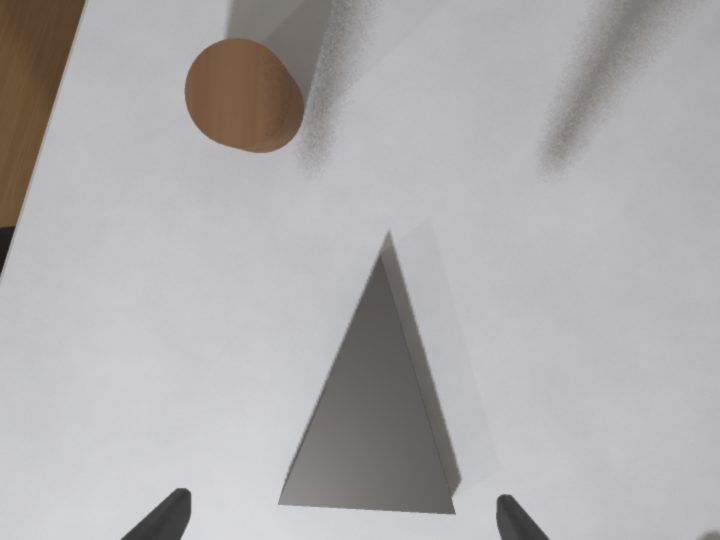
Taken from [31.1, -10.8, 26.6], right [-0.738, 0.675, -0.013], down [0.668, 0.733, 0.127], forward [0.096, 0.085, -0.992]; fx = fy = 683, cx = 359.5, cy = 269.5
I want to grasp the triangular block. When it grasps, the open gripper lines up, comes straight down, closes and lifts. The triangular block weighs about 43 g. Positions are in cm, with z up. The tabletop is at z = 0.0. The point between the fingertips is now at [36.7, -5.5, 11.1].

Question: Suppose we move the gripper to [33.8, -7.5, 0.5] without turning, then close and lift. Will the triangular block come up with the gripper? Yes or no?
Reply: Yes

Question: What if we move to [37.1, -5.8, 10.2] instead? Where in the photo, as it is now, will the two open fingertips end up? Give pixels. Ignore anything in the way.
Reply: [185, 487] and [474, 493]

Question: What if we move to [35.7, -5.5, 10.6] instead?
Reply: [227, 466] and [525, 471]

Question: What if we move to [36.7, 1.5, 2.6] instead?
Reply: [382, 530] and [579, 534]

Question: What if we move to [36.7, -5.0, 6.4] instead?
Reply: [242, 444] and [479, 449]

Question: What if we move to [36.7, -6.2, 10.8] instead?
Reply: [177, 479] and [477, 485]

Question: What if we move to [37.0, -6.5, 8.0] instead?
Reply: [189, 436] and [447, 441]

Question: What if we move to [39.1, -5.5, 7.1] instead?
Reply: [170, 490] and [413, 495]

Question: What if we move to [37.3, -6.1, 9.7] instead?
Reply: [175, 476] and [457, 482]
